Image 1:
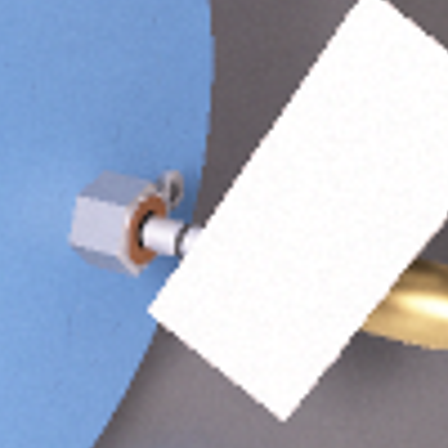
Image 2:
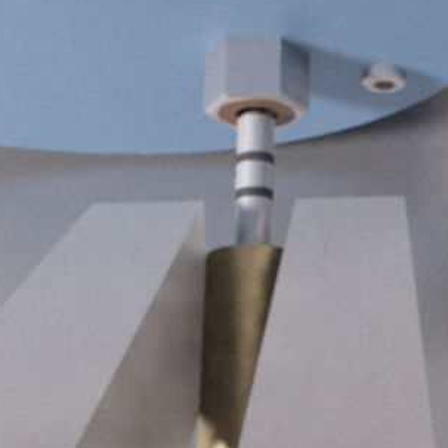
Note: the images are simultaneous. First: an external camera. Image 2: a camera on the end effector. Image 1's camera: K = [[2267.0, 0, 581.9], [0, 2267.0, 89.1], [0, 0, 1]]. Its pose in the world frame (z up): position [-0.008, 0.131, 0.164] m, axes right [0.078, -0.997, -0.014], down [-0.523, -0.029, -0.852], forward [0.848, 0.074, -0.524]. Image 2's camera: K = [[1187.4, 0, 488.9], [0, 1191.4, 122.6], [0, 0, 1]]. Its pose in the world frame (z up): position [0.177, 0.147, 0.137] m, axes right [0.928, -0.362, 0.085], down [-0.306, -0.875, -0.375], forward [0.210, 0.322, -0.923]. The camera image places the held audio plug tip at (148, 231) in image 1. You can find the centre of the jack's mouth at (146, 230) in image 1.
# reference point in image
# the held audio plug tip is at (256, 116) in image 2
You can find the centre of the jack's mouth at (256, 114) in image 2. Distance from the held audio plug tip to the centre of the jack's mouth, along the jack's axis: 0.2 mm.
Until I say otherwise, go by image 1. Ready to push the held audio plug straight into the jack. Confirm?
Yes. It's lined up and straight, so slide it straight in.

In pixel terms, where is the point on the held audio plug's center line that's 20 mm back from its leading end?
(317, 275)

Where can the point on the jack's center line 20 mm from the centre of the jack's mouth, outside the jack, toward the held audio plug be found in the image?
(316, 272)

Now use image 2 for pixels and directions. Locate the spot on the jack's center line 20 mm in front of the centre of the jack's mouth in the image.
(251, 318)

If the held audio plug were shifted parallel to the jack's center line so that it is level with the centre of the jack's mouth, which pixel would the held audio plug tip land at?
(257, 114)

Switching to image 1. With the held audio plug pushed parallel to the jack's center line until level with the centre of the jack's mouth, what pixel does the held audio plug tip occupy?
(146, 231)
